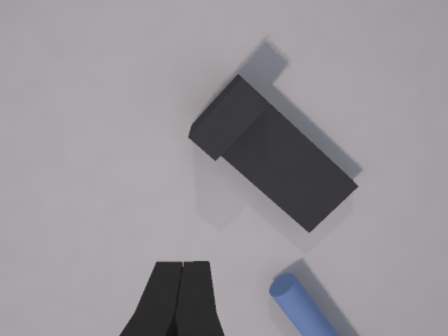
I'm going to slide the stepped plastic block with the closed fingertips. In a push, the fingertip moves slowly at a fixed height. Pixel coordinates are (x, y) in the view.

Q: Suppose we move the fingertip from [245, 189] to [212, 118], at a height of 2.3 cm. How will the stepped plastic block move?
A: It slides, and turns clockwise by about 25° (seen from above).
